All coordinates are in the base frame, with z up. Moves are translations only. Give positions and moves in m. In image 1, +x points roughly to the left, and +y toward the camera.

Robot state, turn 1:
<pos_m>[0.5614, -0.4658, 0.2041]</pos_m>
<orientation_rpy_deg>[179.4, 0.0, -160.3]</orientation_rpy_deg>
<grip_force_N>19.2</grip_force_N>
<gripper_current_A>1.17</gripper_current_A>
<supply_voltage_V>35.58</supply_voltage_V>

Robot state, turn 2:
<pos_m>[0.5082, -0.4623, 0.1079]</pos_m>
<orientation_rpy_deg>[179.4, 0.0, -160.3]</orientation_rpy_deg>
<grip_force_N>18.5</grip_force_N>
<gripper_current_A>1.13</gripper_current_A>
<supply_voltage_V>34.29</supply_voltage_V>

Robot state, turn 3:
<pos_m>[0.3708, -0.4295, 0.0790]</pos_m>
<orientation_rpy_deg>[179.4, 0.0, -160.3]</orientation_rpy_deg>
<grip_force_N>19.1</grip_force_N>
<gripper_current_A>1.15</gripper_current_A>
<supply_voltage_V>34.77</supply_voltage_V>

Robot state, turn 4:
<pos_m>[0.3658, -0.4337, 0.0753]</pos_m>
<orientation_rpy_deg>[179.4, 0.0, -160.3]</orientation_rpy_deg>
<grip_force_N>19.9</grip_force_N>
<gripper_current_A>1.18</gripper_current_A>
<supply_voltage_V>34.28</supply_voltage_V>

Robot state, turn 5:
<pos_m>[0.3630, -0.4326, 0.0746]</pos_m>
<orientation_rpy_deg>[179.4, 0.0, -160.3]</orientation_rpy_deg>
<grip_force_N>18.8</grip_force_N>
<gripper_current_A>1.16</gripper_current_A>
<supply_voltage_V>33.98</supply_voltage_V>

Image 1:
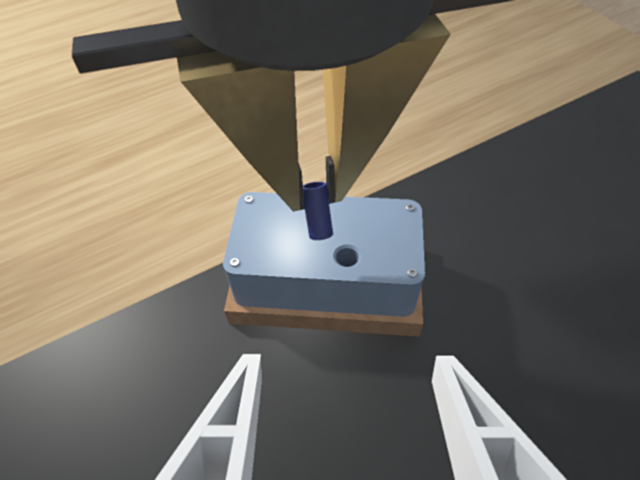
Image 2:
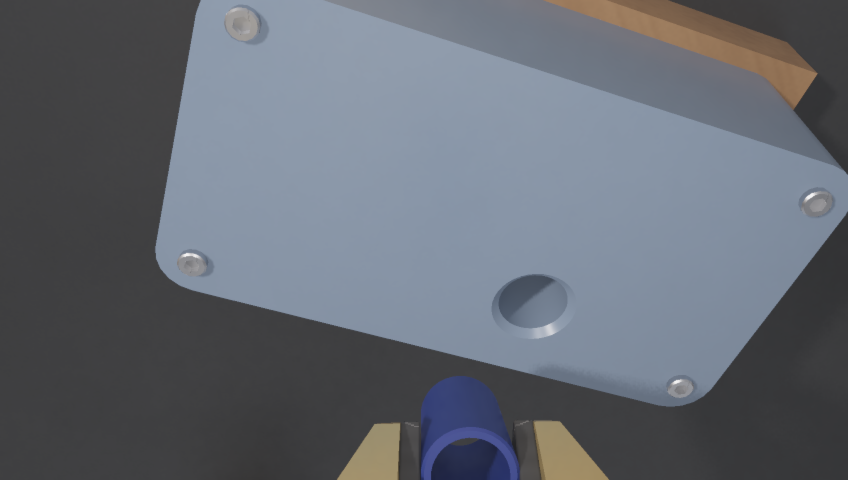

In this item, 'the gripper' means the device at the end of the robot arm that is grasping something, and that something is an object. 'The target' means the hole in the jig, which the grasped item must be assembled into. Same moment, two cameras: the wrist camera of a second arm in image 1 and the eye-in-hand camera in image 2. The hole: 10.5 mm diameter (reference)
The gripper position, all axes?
[0.3630, -0.4326, 0.0746]
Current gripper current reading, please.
1.16 A
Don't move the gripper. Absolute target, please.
[0.3630, -0.4326, 0.0746]
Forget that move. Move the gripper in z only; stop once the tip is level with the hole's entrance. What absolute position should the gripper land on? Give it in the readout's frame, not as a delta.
[0.3630, -0.4326, 0.0542]
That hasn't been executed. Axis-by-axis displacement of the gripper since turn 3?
[-0.0078, -0.0031, -0.0044]
